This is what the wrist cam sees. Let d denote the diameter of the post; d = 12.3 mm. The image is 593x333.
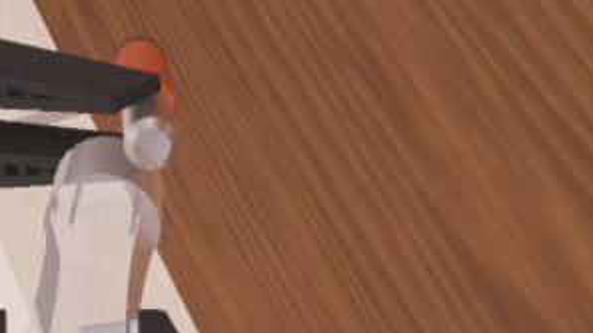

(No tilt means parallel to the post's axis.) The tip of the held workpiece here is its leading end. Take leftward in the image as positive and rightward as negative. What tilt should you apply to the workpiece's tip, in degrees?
5°

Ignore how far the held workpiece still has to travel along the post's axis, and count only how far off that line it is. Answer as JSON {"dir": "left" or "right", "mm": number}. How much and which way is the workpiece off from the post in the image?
{"dir": "left", "mm": 9.8}

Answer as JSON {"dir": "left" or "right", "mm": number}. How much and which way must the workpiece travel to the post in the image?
{"dir": "right", "mm": 9.8}

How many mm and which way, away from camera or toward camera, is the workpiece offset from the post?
4.7 mm away from the camera.

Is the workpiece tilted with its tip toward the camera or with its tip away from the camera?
It's tilted 5° with its tip toward the camera.
